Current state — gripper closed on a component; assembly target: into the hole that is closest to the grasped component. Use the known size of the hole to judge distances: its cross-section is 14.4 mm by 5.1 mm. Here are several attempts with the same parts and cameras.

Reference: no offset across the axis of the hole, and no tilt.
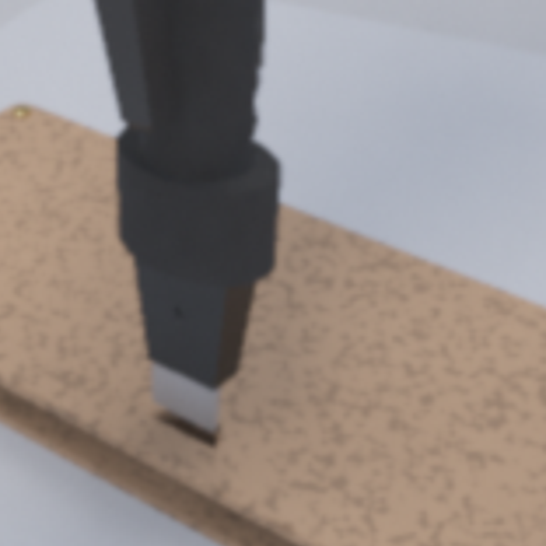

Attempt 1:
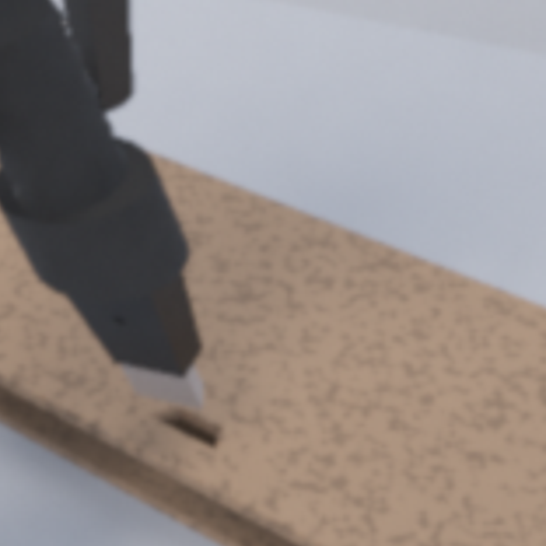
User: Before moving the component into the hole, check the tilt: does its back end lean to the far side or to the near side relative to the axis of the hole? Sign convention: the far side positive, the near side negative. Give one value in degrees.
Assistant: -11.1
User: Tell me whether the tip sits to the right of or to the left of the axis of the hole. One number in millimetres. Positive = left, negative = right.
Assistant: 2.7
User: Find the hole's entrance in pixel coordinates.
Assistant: (191, 423)
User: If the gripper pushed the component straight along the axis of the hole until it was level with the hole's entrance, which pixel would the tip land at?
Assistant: (175, 426)
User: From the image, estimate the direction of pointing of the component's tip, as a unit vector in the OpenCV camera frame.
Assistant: [0.34, 0.58, 0.74]

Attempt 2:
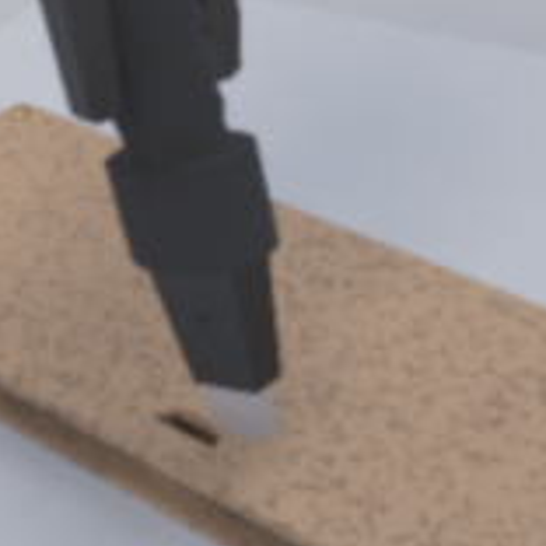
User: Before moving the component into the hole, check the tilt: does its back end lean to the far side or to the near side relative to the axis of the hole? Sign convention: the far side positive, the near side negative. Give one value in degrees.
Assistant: 10.9
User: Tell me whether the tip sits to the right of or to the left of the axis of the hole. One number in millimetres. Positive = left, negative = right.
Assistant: -10.0
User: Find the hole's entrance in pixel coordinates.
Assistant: (191, 423)
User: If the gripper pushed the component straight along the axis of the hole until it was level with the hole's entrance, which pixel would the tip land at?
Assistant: (249, 451)
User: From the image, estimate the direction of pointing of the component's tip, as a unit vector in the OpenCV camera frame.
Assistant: [0.26, 0.84, 0.48]

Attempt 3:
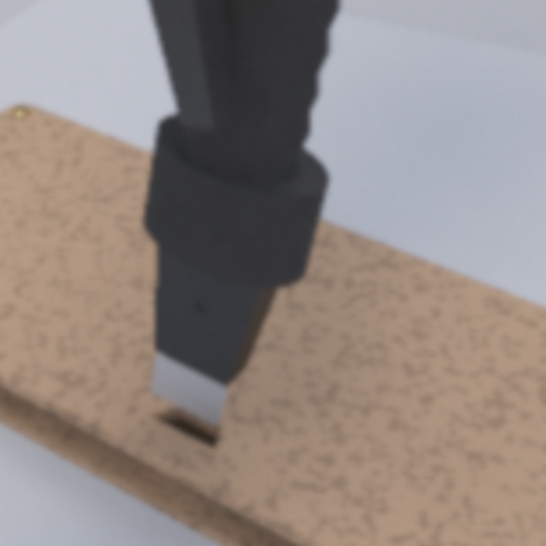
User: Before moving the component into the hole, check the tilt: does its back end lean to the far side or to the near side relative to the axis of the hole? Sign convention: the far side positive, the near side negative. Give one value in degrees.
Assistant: -2.3
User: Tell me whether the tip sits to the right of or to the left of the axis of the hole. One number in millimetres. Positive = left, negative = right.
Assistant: 0.1
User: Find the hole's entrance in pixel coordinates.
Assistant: (191, 423)
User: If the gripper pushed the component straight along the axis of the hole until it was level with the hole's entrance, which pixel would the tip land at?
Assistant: (190, 424)
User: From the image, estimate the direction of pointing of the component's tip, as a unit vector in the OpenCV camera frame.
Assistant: [-0.13, 0.71, 0.69]

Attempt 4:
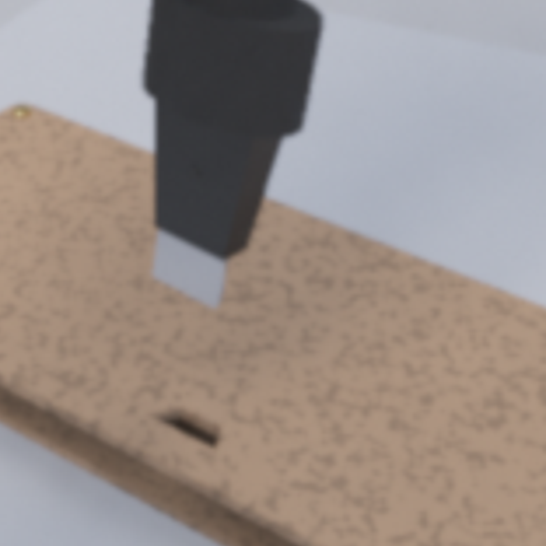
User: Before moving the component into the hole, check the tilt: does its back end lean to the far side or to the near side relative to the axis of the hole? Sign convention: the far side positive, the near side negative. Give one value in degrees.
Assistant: 2.9
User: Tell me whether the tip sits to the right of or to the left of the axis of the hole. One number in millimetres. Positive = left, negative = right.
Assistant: 0.2
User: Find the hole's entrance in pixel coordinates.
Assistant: (191, 423)
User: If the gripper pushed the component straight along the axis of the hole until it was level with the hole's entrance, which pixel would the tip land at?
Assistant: (190, 399)
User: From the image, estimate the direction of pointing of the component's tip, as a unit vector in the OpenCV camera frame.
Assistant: [-0.11, 0.77, 0.63]

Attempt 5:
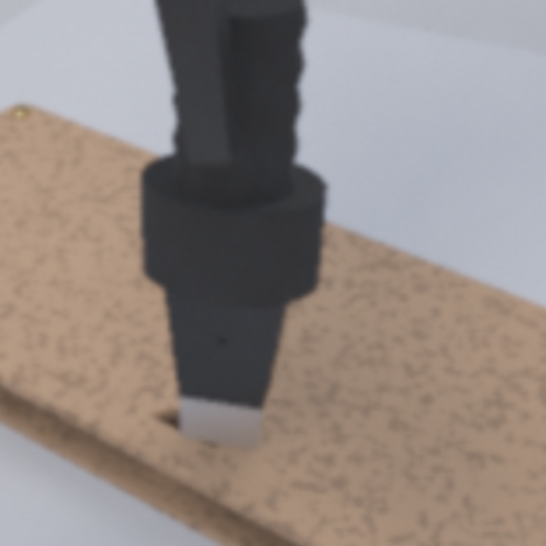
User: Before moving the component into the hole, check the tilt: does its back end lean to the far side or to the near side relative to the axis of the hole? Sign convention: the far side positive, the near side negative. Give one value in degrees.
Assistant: 0.0
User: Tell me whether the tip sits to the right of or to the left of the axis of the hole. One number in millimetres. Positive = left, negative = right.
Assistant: -5.4
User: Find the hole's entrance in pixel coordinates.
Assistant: (191, 423)
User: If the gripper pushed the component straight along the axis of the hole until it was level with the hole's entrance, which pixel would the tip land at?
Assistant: (222, 440)
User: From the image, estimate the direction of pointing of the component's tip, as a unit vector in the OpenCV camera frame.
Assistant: [0.01, 0.75, 0.66]

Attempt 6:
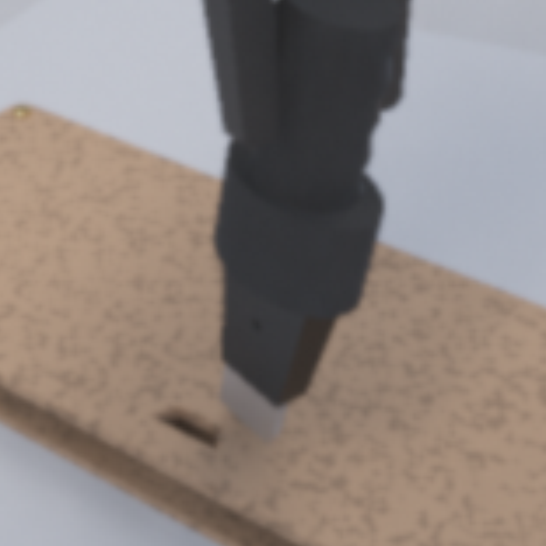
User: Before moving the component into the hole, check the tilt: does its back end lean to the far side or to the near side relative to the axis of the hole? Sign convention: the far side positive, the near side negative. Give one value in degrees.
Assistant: -4.6
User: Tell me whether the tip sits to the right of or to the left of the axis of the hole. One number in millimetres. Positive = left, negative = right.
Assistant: -10.7
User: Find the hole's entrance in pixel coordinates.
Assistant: (191, 423)
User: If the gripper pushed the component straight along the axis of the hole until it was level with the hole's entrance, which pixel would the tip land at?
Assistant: (253, 430)
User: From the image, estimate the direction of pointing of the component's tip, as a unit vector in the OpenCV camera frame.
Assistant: [-0.09, 0.68, 0.72]

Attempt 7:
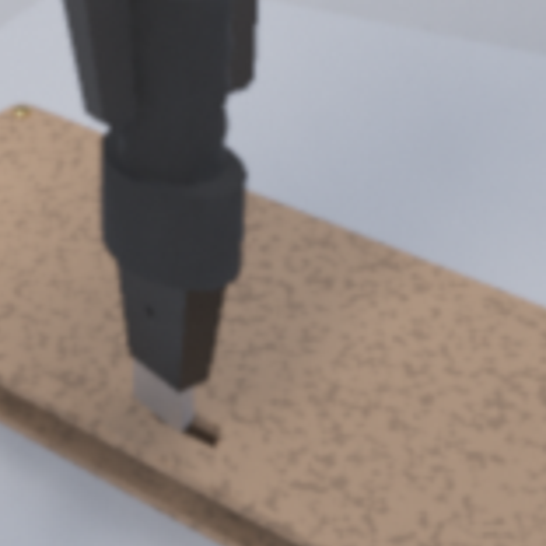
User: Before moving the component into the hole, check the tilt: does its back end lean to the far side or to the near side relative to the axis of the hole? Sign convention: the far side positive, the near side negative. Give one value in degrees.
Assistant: 0.5
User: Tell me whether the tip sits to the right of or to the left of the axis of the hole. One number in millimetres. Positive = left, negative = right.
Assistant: 4.1
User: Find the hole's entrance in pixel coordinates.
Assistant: (191, 423)
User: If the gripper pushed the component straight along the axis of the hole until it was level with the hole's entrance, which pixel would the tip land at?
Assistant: (167, 411)
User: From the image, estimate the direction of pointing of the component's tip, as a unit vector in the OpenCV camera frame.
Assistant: [0.00, 0.75, 0.66]
